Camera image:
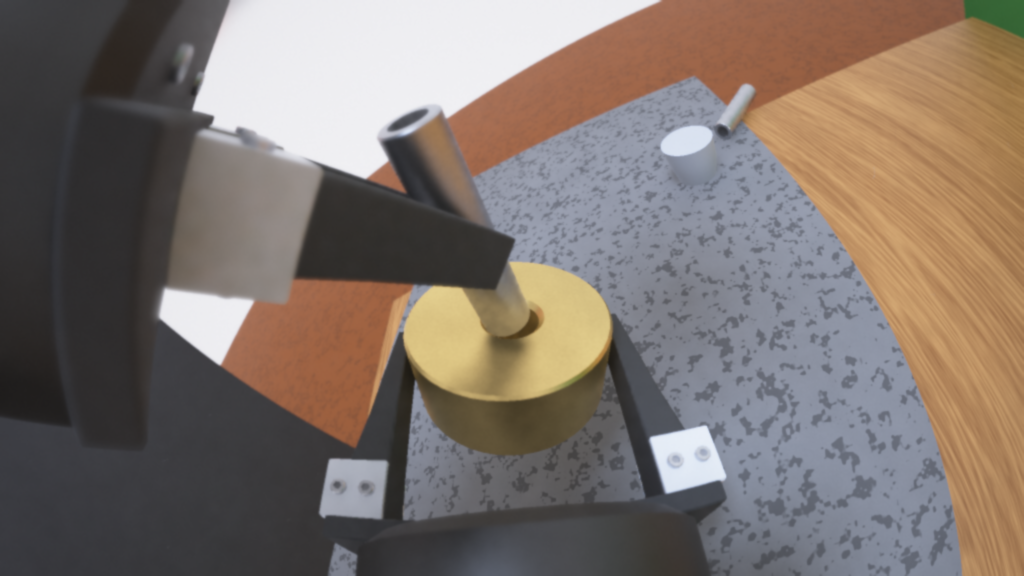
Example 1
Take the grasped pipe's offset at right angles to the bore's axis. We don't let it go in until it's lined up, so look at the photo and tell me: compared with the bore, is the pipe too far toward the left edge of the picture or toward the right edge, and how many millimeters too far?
Toward the left edge, 1.7 mm
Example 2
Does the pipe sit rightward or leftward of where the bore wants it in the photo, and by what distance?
Leftward, 1.7 mm
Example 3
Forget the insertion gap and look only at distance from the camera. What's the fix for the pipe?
Move it away from the camera.
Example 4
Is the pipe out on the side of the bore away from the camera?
No
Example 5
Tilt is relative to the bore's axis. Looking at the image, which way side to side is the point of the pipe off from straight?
Right
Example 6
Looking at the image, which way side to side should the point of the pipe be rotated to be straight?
Left
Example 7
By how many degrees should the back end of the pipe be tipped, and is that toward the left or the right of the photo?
14.8°, toward the right.
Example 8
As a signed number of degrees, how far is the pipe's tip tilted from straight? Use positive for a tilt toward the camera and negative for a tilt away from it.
-11.3°
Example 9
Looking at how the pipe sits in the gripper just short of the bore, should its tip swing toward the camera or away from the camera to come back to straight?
Its tip should swing 11.3° toward the camera.
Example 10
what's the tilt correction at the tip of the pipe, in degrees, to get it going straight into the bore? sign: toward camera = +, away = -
+11.3°
